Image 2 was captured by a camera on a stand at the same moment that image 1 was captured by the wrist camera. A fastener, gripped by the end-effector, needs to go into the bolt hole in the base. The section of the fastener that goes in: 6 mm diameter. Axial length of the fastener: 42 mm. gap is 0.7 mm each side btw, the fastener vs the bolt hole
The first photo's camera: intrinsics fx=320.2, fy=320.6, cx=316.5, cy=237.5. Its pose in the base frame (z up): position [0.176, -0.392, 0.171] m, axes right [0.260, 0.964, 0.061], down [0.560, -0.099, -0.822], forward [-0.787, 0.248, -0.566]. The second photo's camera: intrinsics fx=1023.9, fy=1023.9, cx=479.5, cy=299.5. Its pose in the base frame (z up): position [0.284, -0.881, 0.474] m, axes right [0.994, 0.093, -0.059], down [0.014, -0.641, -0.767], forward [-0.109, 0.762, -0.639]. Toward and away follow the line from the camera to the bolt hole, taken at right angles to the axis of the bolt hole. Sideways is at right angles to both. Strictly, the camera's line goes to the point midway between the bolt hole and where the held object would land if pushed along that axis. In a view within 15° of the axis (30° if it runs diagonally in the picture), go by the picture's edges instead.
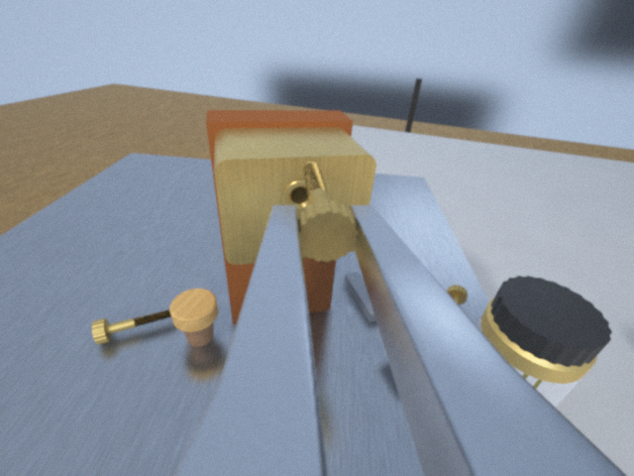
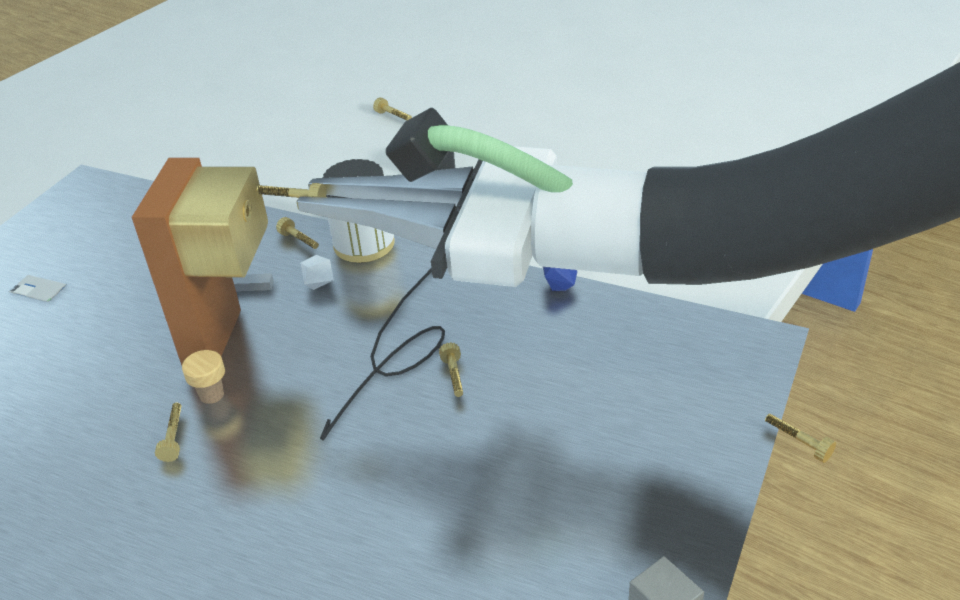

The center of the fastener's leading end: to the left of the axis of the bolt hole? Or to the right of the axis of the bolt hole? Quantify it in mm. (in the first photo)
Right, 8.4 mm
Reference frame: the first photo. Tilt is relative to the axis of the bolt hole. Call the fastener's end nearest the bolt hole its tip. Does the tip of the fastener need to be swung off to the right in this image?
No.
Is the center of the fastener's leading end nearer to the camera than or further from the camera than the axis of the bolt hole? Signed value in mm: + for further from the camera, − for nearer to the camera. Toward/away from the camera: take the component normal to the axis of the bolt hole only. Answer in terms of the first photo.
-13.0
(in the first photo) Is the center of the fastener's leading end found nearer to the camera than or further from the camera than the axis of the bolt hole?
Nearer
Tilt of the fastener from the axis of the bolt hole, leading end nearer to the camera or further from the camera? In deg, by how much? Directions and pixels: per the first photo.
Further, 5°
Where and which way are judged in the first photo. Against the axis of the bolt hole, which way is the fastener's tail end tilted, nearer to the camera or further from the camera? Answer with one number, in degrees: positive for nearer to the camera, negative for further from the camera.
5
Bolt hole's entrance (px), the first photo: (300, 197)
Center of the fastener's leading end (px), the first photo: (311, 169)
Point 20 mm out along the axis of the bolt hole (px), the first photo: (312, 223)
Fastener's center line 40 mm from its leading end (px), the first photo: (326, 232)
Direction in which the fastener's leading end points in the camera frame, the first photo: [-0.11, -0.56, 0.82]
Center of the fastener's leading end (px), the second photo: (258, 189)
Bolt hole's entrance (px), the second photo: (248, 211)
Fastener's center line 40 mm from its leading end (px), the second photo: (318, 194)
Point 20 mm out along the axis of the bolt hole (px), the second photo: (279, 211)
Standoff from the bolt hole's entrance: 9.2 mm
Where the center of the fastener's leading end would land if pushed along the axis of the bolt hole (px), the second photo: (244, 189)
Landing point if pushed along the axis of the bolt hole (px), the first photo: (305, 159)
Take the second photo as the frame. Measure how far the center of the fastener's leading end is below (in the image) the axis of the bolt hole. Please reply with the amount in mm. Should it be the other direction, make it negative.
-13.5
